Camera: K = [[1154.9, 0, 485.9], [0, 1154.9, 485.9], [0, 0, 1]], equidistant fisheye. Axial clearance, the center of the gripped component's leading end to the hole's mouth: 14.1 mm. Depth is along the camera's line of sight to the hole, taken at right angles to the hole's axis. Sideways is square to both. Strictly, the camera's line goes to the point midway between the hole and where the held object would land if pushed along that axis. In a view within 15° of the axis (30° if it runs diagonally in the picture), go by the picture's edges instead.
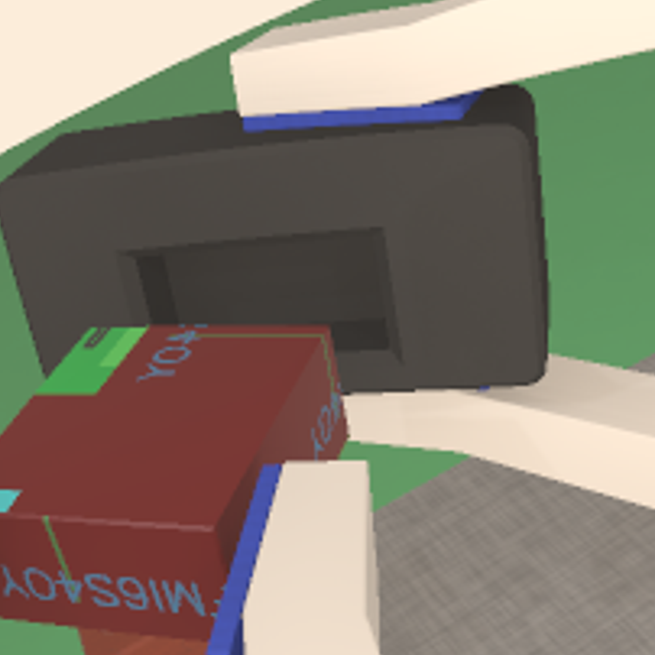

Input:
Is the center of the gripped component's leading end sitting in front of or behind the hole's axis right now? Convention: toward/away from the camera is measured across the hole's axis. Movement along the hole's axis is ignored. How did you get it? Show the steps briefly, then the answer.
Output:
Leading end at (218, 379), hole at (258, 308)
Gap along the axis ≈ 14.1 mm
Pushed straight in, it lands at (245, 330)
Its miss has a component of 24.9 px away from the viewer
Scale that way ≈ 6.19 px/mm
Offset = 24.9 / 6.19 = 4.0 mm
Answer: behind
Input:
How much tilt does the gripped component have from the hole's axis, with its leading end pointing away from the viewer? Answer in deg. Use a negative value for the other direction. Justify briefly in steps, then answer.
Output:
Leading end at (218, 379)
30 mm back along its center line: (122, 526)
If it were straight, that would be at (148, 513)
The difference has a component of 24.8 px away from the viewer
At about 6.76 px/mm, that's 24.8 / 6.76 = 3.7 mm
Its rear end leans asin(3.7 / 30) = 7° that way, so its leading end points toward the viewer
Answer: -7
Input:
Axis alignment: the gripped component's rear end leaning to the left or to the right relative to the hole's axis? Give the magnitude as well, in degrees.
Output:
left, 4 deg
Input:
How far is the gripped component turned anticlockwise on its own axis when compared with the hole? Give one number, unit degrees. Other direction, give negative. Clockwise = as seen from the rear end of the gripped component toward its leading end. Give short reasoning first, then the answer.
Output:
Across its leading end, its midline runs from (108, 377) to (340, 381)
Matched to the hole, that would run from (108, 379) to (340, 380)
So it's rolled about 1° clockwise
Answer: -1
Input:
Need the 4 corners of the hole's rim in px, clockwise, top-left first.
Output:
(130, 263), (370, 241), (388, 355), (157, 370)
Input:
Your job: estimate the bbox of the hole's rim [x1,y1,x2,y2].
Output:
[130, 241, 388, 370]
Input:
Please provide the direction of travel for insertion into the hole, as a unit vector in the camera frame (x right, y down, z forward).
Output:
[0.07, -0.56, 0.82]
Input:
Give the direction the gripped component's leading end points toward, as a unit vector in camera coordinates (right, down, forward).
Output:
[0.19, -0.61, 0.77]
